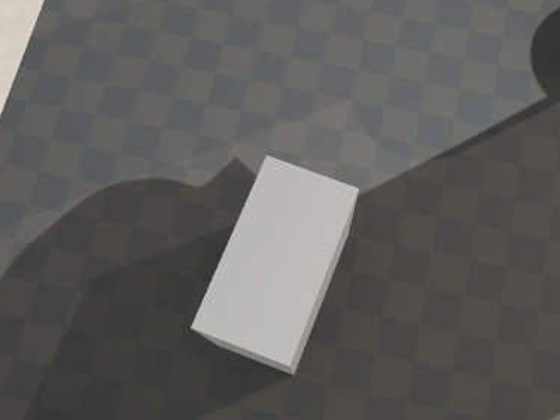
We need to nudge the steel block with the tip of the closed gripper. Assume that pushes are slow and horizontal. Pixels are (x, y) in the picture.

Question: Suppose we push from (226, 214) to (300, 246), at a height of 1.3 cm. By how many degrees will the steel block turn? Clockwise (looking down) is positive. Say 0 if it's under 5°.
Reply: 34
